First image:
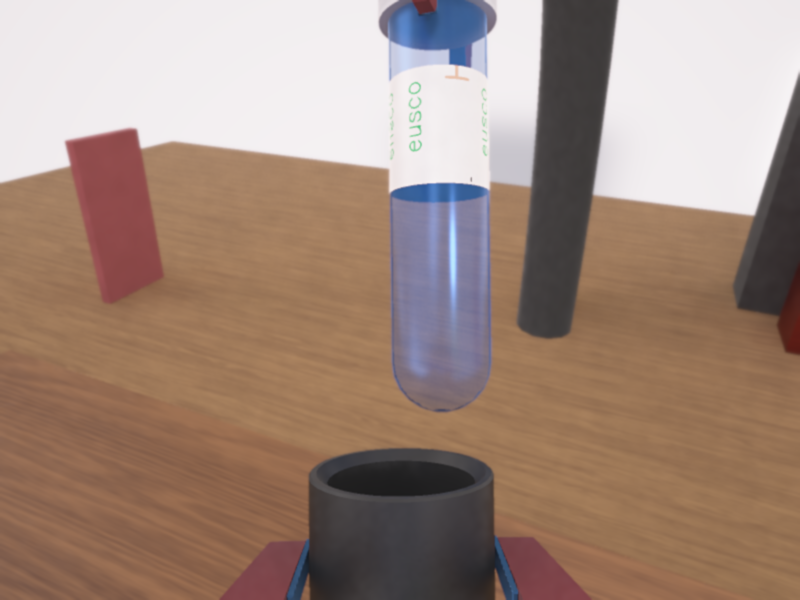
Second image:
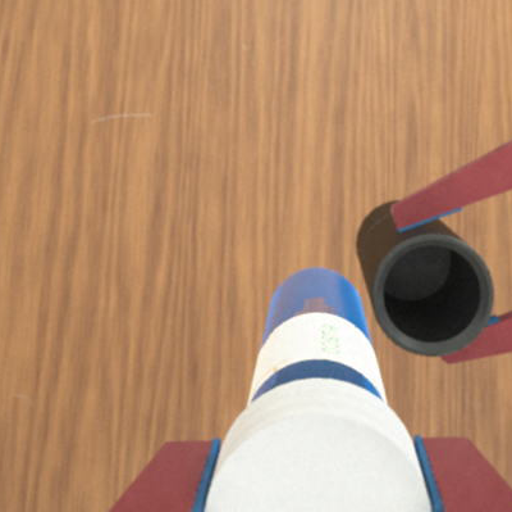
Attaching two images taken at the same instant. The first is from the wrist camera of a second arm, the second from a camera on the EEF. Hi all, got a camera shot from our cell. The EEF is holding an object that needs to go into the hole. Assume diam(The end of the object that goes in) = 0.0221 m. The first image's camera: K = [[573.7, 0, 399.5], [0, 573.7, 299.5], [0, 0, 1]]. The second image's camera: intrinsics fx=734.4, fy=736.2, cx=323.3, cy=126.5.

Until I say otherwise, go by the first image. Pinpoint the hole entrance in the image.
(401, 469)
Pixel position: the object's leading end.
(441, 410)
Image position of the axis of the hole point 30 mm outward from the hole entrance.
(399, 295)
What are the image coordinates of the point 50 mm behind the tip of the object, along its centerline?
(439, 186)
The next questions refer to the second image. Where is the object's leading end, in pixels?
(316, 303)
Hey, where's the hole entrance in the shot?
(433, 295)
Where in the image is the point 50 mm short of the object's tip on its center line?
(316, 376)
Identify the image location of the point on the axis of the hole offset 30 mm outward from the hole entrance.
(455, 331)
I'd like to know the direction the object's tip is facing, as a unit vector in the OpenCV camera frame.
[-0.01, -0.03, 1.00]
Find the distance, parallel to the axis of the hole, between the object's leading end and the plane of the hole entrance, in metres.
0.0049 m
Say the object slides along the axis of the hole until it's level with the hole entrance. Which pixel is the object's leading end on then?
(316, 298)
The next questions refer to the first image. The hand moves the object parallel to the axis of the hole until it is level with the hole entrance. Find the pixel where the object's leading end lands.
(442, 433)
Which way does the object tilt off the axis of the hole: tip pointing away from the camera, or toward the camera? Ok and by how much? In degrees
0 degrees
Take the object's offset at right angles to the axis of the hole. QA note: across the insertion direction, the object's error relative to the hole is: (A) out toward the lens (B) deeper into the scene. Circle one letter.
B
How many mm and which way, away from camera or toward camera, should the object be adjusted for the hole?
28.9 mm toward the camera.
